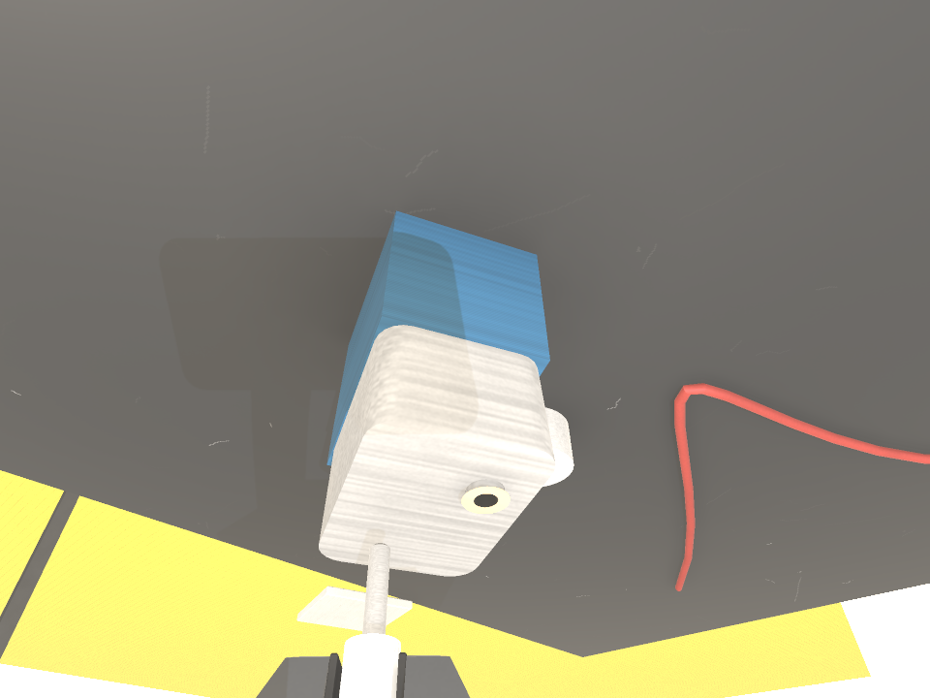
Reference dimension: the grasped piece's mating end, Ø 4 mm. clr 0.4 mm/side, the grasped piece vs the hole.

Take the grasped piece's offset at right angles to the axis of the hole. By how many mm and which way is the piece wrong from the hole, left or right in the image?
20.4 mm left
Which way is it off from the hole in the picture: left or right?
Left
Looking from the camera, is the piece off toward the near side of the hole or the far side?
Far side
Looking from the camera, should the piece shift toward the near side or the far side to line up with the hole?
Near side
